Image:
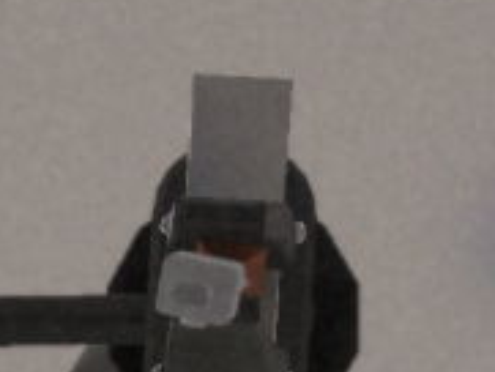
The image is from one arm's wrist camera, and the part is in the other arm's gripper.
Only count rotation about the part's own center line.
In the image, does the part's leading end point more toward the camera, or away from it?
toward
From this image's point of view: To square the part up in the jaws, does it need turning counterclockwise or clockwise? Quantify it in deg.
9° counterclockwise
